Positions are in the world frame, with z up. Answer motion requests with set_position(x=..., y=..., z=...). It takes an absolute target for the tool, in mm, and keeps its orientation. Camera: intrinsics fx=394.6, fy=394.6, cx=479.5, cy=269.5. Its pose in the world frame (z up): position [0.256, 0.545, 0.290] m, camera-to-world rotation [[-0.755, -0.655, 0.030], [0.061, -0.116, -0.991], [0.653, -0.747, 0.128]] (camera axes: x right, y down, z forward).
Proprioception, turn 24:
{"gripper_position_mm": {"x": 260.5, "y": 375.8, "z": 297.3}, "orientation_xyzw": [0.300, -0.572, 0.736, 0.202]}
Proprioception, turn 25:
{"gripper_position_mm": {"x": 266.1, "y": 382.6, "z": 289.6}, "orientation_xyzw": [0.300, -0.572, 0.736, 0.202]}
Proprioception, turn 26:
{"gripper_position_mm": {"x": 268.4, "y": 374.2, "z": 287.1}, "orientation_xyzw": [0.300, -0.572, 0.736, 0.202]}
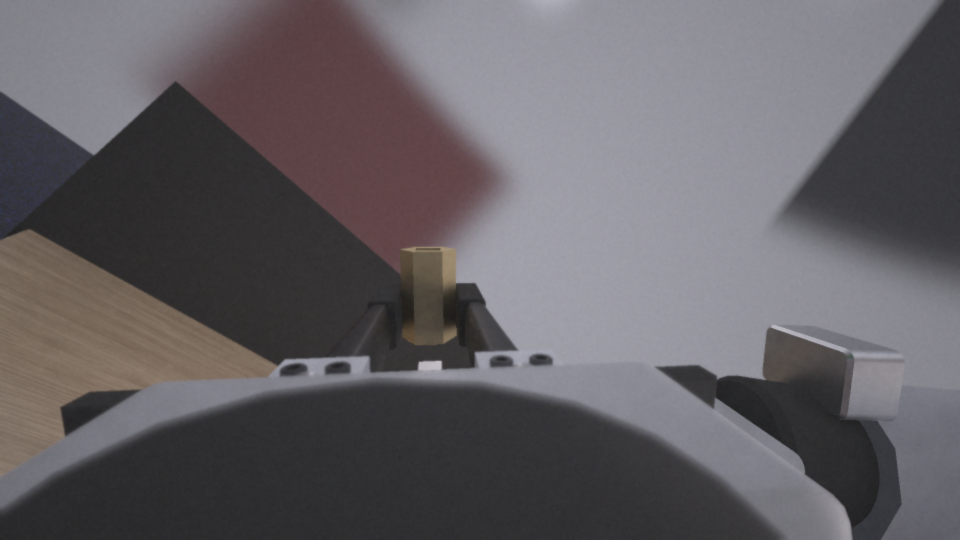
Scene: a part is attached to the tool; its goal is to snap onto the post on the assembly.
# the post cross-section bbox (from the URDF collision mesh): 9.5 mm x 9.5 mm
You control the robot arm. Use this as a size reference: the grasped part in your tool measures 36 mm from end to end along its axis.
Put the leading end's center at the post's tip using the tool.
set_position(x=260.4, y=370.9, z=278.1)
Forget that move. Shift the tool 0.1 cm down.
set_position(x=268.4, y=374.2, z=286.1)
